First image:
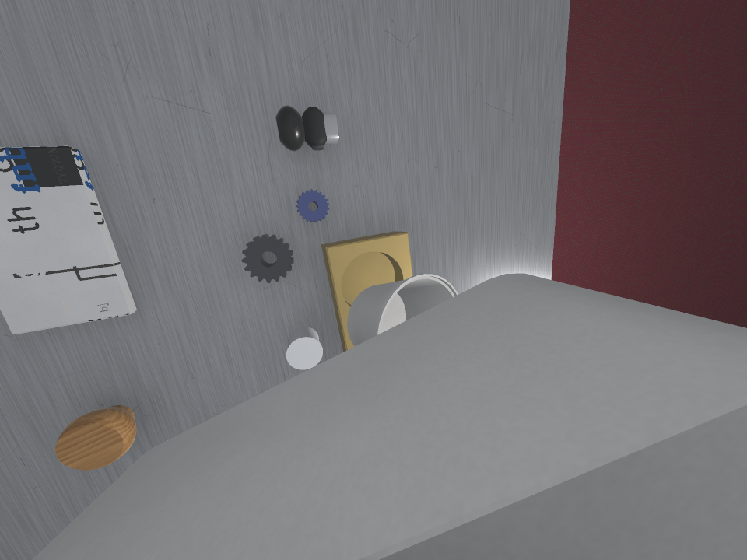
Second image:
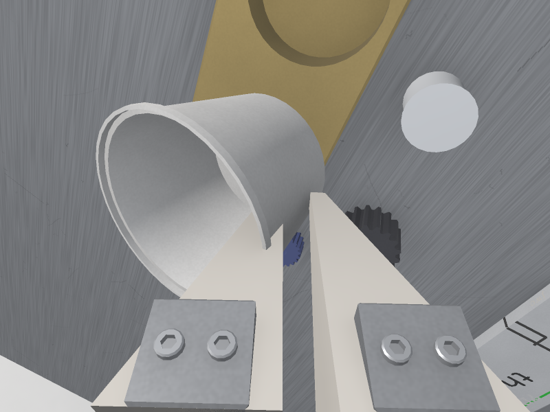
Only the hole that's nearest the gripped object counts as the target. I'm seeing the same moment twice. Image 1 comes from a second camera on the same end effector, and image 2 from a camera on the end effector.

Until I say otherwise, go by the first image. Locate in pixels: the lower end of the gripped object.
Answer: (379, 320)

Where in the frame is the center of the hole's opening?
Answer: (373, 284)

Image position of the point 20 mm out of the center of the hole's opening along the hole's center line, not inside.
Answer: (382, 290)

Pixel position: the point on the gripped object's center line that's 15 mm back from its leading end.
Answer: (393, 324)

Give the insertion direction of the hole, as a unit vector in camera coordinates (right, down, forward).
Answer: [-0.30, -0.20, 0.93]

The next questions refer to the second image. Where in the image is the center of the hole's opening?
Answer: (256, 150)

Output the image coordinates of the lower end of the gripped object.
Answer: (265, 160)

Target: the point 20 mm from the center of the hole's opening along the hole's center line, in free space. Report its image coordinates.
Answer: (240, 170)

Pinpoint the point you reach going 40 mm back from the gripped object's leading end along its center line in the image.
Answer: (179, 215)

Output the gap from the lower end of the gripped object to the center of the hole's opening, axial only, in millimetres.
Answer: 31.1 mm

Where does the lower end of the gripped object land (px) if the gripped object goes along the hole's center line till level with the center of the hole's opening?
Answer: (287, 128)

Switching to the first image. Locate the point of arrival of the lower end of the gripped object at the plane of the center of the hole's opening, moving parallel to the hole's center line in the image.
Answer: (365, 305)

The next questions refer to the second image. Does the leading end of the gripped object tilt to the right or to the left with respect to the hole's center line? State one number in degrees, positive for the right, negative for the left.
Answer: 18

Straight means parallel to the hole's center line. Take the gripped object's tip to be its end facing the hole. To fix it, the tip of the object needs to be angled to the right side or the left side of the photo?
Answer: It needs to be angled to the left side.

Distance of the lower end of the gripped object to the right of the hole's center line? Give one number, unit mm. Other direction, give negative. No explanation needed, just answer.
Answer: 13.5

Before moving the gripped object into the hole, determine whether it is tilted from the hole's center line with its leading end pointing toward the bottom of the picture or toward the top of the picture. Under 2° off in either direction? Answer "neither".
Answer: neither

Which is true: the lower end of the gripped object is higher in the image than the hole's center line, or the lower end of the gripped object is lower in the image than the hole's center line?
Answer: higher

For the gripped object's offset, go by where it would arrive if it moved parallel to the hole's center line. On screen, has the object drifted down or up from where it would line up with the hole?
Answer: Up

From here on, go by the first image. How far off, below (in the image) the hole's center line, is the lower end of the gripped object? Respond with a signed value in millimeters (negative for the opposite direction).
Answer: 16.5

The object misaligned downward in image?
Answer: Yes
